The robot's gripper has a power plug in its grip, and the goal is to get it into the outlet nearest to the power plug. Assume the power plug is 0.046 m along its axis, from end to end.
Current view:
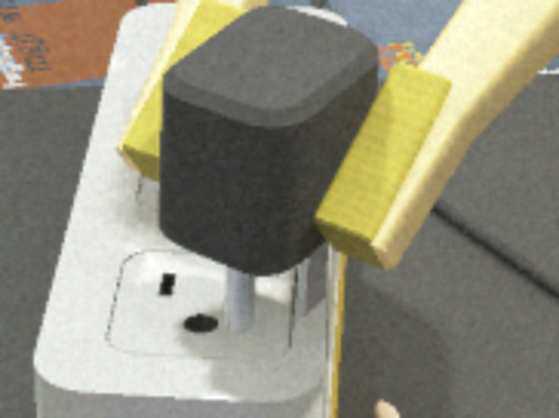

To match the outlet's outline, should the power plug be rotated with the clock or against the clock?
against

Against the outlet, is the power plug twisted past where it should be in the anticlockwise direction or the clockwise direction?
clockwise

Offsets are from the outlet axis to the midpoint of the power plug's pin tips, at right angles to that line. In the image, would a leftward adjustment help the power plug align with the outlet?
Yes

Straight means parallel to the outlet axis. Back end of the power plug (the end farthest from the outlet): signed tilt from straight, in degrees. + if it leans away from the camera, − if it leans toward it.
-3°

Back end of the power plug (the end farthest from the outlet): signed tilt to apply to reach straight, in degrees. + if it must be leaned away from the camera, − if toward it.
3°

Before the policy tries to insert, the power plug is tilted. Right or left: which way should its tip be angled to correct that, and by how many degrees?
Right, 2 degrees

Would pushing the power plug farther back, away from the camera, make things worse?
No

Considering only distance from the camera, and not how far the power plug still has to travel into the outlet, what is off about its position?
It is too close to the camera

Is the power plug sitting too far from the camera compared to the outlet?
No
